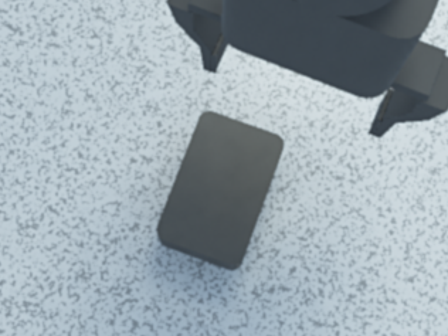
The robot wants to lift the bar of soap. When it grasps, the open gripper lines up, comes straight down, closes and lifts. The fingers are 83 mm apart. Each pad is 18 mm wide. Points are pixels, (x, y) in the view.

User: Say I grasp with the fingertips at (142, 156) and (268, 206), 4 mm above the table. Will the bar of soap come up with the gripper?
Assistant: Yes.
